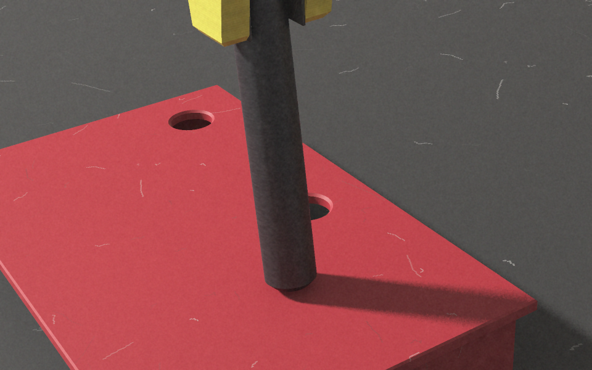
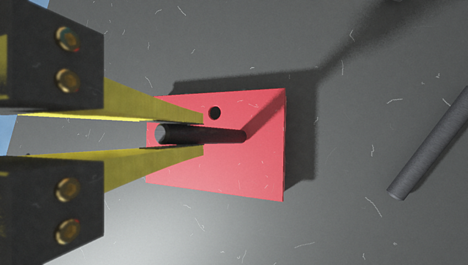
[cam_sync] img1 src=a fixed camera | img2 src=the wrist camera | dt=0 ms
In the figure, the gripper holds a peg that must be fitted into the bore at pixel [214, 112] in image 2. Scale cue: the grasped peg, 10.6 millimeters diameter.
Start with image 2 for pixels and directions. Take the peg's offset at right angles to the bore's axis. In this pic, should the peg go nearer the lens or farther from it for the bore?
Farther
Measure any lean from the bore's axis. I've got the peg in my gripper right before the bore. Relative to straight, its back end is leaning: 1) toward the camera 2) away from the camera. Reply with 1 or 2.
2
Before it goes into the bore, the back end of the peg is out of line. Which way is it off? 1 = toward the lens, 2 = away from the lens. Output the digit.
2
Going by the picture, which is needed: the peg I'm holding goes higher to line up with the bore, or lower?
higher
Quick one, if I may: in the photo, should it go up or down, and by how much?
Up, 16.9 mm
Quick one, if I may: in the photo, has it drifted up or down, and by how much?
Down, 16.9 mm
